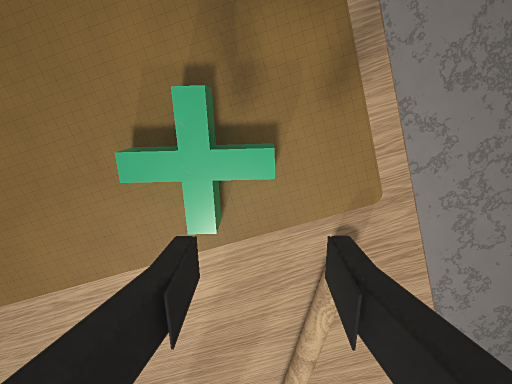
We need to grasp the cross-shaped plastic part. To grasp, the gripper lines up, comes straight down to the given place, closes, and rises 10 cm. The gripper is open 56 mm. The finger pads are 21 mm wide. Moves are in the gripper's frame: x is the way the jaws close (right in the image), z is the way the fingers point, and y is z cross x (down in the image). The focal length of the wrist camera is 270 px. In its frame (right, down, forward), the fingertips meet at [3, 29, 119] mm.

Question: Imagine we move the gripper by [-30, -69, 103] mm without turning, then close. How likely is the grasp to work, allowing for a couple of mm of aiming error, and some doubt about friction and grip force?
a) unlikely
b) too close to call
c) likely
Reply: a

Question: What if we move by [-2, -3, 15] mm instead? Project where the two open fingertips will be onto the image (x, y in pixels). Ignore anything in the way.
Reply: [200, 235] and [315, 235]

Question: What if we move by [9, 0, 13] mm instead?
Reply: [223, 242] and [338, 242]
